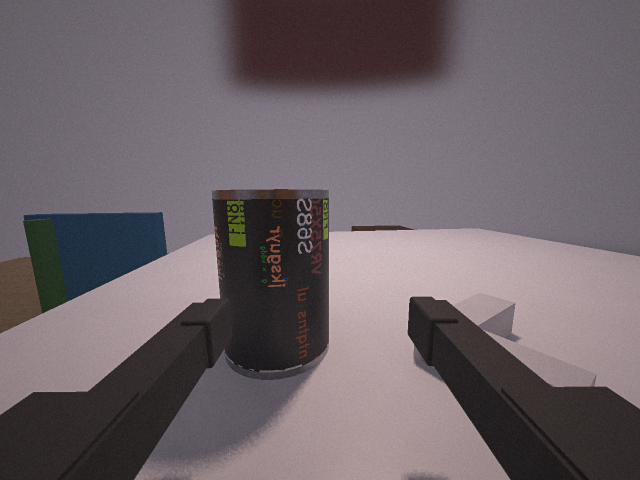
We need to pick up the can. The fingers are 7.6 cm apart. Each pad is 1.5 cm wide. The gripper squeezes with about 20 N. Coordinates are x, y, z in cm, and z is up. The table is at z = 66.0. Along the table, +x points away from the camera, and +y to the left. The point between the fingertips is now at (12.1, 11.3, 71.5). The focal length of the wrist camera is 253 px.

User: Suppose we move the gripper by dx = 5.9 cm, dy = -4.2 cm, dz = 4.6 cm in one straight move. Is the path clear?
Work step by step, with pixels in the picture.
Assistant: Path of the gripper's tip: (319, 317) to (386, 203)
Height above the table: 5.5 cm to 10.1 cm
After 4.6 cm, a finger hits the can at (264, 234).
Answer: No.
